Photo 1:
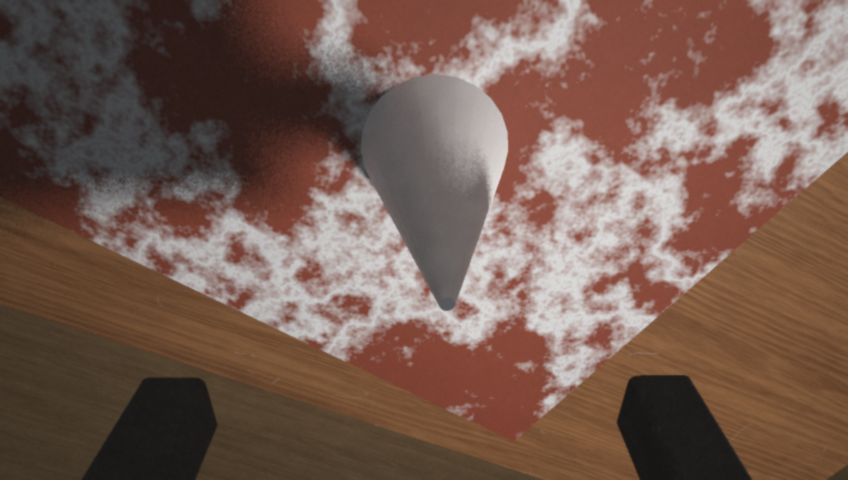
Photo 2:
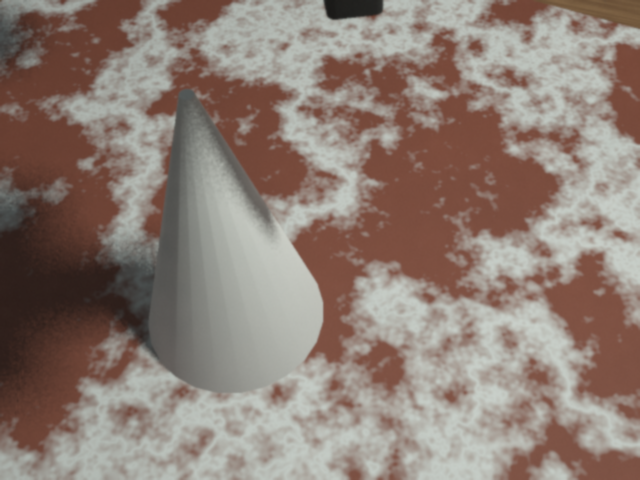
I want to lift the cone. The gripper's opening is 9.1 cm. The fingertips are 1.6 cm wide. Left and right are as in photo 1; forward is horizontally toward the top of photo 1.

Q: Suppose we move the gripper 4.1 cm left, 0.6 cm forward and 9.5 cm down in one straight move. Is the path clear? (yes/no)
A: no

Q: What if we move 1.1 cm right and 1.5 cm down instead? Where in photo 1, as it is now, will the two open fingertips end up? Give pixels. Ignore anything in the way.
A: [278, 356] and [646, 355]

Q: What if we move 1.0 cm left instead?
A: [166, 404] and [576, 401]
